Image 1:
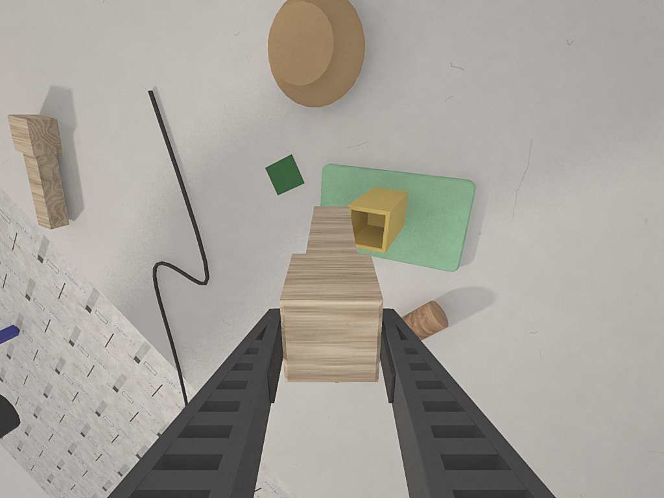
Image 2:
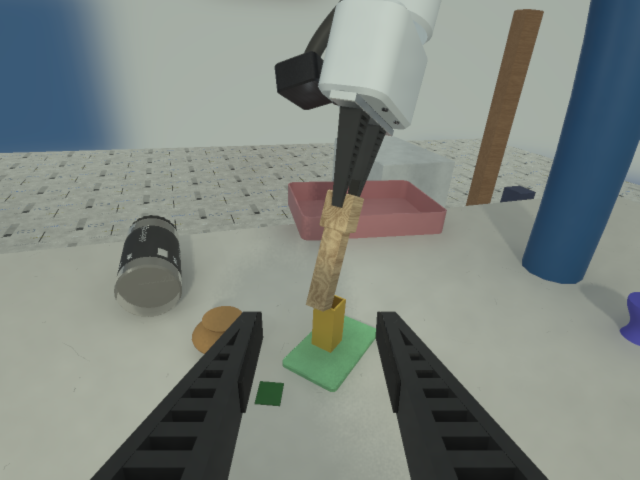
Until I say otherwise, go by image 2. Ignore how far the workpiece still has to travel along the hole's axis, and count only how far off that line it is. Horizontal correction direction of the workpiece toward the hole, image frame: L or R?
R
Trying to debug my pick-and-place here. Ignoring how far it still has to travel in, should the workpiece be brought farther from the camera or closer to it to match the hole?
Farther
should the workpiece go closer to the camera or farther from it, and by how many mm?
farther from the camera, 14 mm
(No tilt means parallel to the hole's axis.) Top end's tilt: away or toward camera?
away
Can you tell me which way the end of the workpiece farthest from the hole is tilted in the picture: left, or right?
Right
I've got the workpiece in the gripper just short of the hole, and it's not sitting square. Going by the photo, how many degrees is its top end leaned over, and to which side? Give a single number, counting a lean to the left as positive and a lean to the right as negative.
-10°
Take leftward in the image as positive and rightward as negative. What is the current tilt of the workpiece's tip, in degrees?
10°
